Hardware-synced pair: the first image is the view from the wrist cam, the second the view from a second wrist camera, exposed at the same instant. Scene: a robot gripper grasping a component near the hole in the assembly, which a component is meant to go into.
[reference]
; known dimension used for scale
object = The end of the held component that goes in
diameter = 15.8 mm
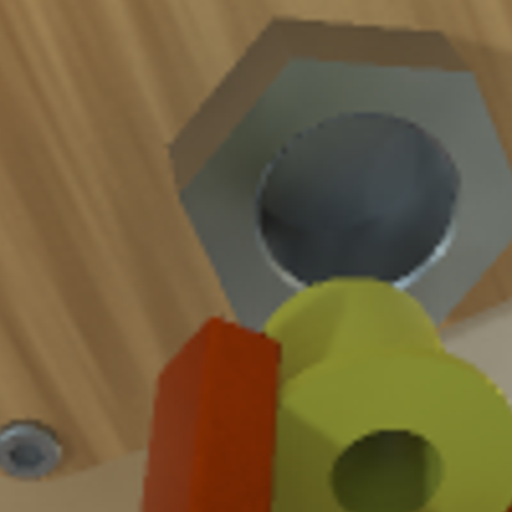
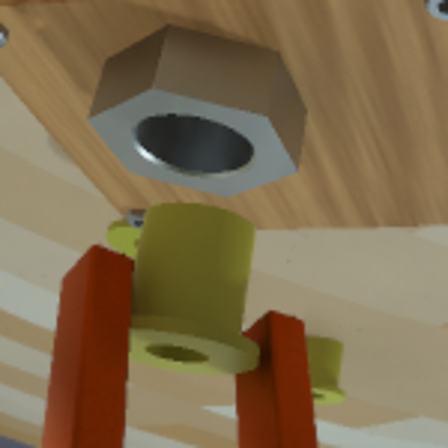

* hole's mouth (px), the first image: (358, 209)
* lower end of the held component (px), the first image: (347, 357)
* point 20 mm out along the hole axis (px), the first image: (405, 309)
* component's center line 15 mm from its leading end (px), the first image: (377, 447)
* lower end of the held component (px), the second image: (200, 225)
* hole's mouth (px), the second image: (193, 147)
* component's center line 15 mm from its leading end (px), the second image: (182, 324)
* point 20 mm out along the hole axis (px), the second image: (166, 263)
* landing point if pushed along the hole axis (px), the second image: (220, 131)
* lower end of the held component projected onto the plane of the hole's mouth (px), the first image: (316, 275)
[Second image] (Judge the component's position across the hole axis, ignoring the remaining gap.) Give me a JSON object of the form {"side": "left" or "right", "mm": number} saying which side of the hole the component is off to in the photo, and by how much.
{"side": "right", "mm": 3.5}
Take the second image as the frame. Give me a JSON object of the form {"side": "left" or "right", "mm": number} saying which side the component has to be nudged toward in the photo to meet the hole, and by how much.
{"side": "left", "mm": 3.5}
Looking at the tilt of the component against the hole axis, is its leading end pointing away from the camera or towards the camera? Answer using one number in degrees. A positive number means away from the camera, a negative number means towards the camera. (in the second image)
-2
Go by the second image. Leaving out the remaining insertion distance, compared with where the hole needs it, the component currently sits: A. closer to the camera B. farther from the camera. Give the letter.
A
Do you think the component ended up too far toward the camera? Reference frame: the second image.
Yes
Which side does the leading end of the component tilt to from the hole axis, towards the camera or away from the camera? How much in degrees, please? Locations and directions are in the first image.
away, 2°
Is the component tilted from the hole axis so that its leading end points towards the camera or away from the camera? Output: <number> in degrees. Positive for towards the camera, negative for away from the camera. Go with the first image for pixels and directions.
-2
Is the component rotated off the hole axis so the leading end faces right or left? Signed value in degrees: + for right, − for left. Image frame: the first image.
1
